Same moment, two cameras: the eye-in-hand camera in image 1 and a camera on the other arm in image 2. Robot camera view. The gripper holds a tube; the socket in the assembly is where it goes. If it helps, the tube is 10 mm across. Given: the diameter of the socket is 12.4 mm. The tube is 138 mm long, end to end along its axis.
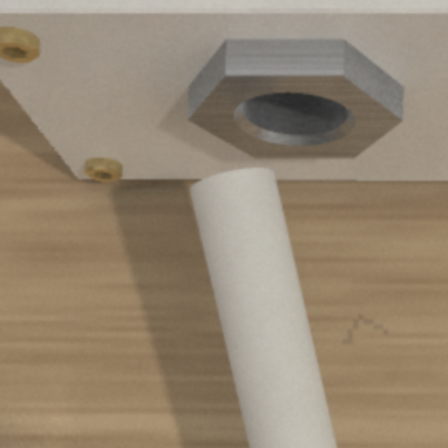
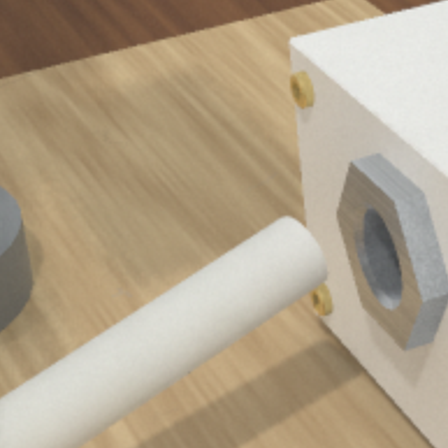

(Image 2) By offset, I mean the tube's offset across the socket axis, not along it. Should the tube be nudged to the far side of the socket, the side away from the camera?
No
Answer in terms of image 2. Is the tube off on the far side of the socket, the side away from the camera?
Yes
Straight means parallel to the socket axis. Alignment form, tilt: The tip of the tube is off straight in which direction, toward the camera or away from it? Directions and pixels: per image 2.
The tip is off straight by 6° away from the camera.
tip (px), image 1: (232, 181)
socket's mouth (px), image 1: (294, 120)
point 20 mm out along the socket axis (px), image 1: (290, 287)
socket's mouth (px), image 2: (377, 256)
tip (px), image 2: (302, 250)
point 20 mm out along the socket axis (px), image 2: (231, 300)
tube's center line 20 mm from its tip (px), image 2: (179, 331)
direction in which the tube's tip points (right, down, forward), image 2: [0.74, -0.49, 0.46]
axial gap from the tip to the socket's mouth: 7.3 mm
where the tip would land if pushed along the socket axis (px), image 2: (353, 234)
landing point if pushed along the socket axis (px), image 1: (234, 121)
